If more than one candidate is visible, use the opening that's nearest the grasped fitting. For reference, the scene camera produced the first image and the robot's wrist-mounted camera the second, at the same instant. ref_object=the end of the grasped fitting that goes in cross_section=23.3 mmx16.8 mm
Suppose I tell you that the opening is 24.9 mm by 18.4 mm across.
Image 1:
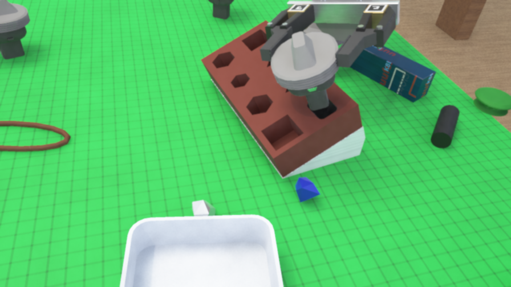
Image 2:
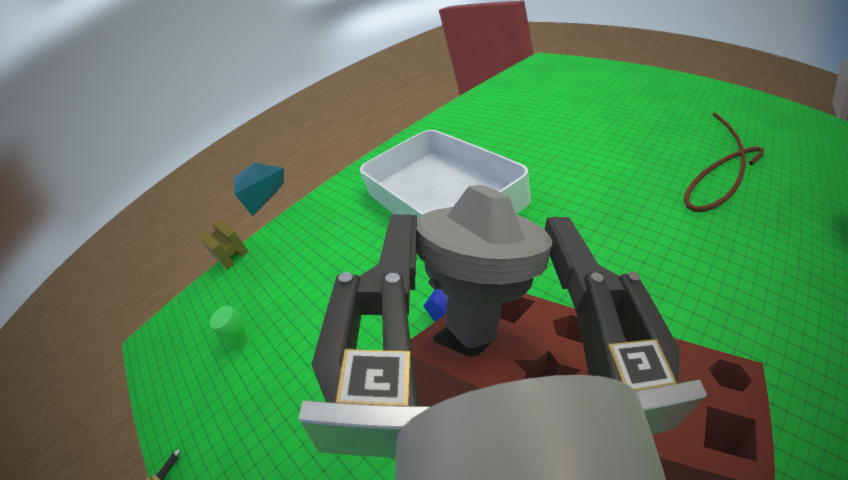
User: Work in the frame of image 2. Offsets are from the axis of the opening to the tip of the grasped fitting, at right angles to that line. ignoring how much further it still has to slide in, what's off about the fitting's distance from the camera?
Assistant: it's too close
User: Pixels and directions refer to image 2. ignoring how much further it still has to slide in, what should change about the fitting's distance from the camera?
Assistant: make it farther
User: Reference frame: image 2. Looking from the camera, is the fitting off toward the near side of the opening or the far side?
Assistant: Near side
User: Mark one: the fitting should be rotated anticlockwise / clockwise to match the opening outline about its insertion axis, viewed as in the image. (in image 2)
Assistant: anticlockwise
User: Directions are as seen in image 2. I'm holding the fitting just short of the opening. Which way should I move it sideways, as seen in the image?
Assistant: Left.
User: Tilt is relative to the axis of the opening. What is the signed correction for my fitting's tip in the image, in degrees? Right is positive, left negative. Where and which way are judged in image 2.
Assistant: 3°
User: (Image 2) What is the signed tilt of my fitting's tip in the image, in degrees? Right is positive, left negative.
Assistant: -3°
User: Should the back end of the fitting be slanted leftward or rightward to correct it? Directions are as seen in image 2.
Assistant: It should be slanted leftward.
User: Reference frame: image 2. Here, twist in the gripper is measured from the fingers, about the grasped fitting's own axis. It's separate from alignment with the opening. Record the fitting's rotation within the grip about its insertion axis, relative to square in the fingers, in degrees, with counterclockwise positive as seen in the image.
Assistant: +27°
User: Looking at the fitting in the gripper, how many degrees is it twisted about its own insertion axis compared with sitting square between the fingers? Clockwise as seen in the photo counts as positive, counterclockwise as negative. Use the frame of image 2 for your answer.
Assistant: -27°
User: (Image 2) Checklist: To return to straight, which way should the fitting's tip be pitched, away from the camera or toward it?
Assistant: The tip should be pitched 2° toward the camera.
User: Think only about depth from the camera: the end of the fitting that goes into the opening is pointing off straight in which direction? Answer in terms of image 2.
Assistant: Away from the camera
